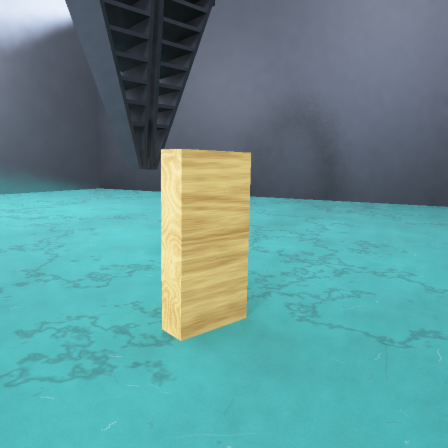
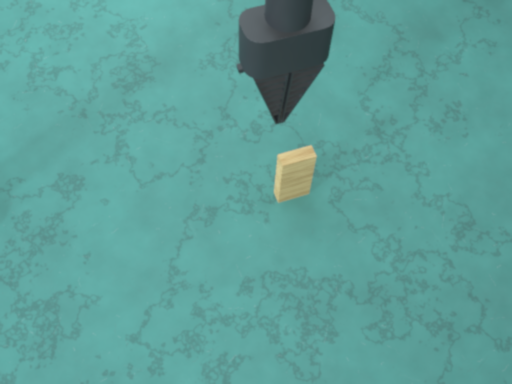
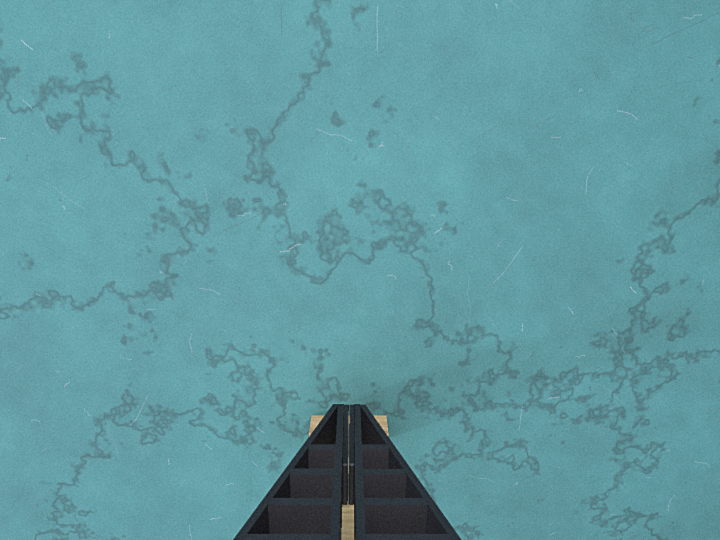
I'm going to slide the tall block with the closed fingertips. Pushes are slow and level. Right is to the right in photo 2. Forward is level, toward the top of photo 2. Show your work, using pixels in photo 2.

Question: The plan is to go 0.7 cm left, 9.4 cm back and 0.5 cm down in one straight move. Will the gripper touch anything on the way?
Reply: Path of the gripper's tip: [277, 118] to [272, 195]
Height above the table: 6.9 cm to 6.4 cm
After 4.6 cm, a finger hits the tall block at [279, 154].
Answer: Yes
